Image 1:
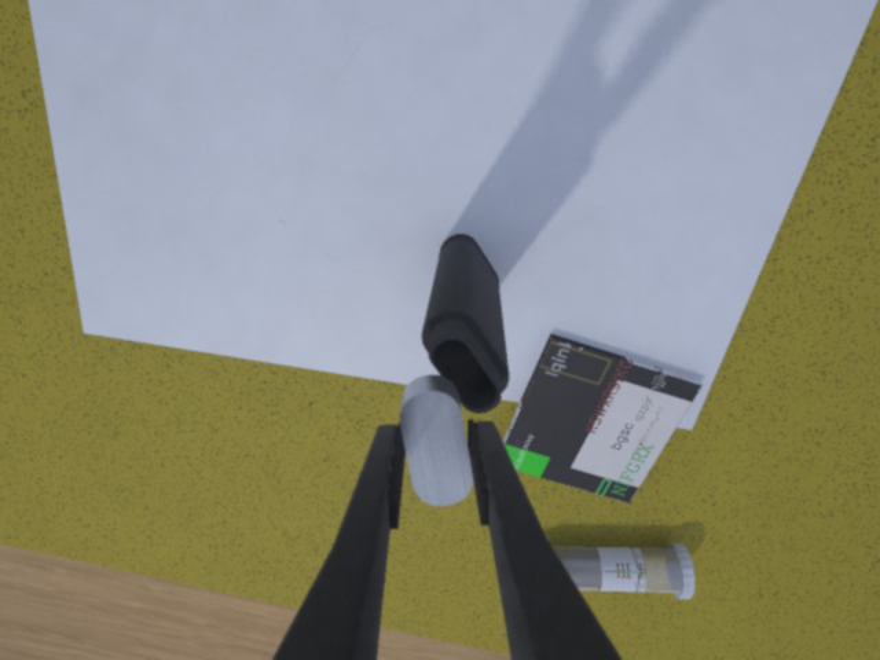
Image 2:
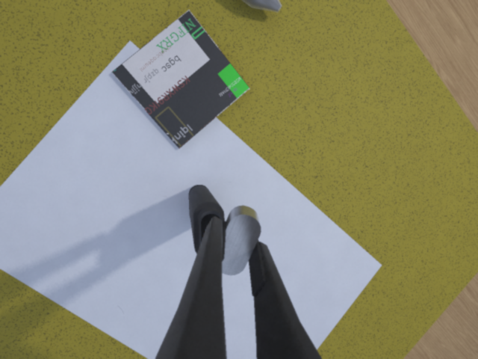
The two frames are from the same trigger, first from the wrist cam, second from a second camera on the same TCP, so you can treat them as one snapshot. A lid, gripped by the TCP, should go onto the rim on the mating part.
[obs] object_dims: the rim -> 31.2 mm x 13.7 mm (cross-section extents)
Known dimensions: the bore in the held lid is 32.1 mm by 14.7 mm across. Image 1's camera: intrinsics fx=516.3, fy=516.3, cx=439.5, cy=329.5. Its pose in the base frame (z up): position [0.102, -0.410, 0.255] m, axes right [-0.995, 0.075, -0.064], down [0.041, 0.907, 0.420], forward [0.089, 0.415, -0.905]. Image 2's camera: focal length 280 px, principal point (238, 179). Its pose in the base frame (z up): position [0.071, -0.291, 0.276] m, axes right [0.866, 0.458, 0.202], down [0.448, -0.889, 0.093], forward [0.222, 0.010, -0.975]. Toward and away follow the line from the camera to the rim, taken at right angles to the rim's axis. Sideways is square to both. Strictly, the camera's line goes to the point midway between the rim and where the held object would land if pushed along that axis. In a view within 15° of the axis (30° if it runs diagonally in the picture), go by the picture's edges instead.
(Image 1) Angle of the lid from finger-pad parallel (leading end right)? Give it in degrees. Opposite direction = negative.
0
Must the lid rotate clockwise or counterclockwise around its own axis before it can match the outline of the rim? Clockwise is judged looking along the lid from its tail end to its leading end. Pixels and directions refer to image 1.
Counterclockwise
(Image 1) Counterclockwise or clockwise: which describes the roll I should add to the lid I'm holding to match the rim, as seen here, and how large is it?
Counterclockwise, 23°.
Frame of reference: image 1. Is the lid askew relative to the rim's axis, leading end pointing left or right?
Left
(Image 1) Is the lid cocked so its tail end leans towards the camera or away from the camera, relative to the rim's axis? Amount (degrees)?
12° towards
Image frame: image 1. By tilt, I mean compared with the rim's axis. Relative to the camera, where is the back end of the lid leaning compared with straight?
Toward the camera
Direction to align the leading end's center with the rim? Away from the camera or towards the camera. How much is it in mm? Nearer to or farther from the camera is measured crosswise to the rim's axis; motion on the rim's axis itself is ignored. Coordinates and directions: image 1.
11.4 mm towards
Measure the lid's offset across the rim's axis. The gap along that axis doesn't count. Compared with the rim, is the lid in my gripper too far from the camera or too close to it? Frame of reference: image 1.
It's too far from the camera.
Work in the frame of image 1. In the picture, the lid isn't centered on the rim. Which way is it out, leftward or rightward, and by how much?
Leftward, 7.7 mm
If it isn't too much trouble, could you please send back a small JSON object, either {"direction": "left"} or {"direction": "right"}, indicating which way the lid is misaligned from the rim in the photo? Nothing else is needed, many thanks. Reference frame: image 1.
{"direction": "left"}
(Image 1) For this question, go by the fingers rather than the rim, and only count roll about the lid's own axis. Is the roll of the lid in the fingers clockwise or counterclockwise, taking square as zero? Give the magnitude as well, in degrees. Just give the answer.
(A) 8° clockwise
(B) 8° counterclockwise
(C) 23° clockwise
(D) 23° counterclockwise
B
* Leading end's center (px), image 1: (436, 428)
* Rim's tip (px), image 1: (465, 375)
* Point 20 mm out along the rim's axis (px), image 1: (463, 410)
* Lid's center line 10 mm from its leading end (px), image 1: (436, 442)
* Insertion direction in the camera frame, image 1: [0.06, -0.42, 0.91]
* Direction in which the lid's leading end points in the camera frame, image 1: [-0.02, -0.22, 0.97]
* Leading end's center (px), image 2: (236, 233)
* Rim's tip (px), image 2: (211, 236)
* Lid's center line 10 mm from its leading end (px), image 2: (237, 241)
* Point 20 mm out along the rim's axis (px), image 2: (215, 247)
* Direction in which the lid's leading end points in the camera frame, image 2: [-0.02, -0.22, 0.97]
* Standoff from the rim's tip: 13.9 mm
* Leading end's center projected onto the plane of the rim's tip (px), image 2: (232, 227)
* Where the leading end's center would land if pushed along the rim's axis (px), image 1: (439, 403)
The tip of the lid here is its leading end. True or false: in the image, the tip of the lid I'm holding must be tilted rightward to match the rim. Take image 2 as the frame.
False
